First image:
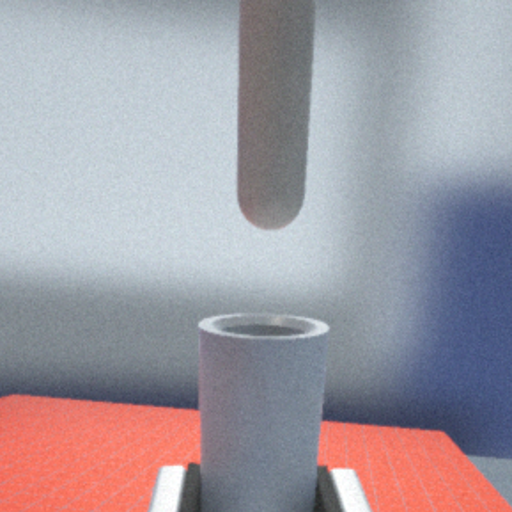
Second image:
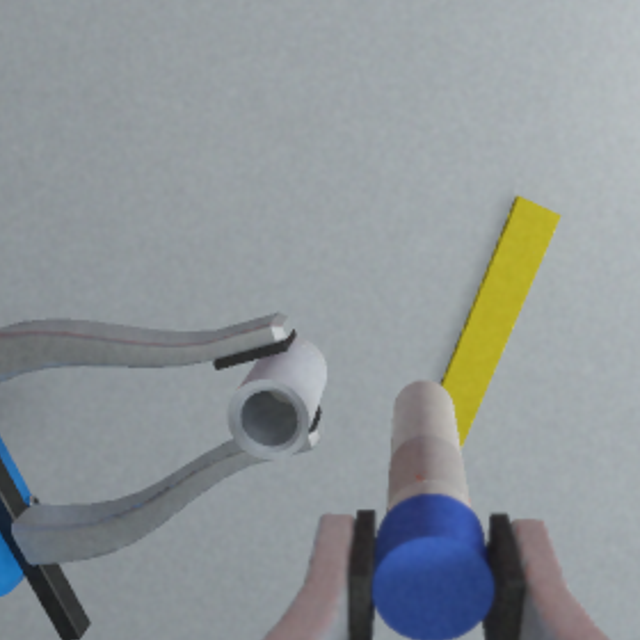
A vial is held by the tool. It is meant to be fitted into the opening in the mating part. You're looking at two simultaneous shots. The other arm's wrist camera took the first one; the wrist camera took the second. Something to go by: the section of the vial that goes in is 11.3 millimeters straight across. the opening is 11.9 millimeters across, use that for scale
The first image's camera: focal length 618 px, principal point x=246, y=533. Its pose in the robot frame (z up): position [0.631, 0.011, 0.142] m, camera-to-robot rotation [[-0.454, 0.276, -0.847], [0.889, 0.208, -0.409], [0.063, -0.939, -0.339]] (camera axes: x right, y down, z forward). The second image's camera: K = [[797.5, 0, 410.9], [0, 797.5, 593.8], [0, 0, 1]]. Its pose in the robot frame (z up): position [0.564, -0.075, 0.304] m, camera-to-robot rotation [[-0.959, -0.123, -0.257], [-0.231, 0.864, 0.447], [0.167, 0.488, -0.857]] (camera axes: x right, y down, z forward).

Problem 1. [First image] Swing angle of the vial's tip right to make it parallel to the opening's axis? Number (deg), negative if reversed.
0

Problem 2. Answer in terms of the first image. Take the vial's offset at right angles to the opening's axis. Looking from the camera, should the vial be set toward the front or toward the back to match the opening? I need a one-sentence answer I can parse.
It should be set toward the front.

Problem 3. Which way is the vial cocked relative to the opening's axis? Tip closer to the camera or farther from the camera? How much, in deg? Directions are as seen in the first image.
0°
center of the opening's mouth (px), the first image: x=263, y=325
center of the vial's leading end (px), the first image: x=269, y=230
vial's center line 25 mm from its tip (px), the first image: x=276, y=43
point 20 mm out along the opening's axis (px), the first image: x=270, y=144
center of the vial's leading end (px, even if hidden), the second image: x=423, y=402
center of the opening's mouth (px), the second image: x=268, y=420
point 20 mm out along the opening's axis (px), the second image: x=251, y=453
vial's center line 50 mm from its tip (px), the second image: x=428, y=506
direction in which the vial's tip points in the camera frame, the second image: [0.00, -0.49, 0.87]
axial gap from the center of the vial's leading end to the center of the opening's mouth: 9 mm
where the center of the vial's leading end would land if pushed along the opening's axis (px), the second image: x=422, y=389
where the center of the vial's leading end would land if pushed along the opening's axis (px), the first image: x=267, y=290

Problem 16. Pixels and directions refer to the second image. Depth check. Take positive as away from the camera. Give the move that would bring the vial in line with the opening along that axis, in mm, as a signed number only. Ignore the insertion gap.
+15

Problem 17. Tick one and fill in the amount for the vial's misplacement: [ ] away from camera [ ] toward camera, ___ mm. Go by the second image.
Toward camera, 15 mm
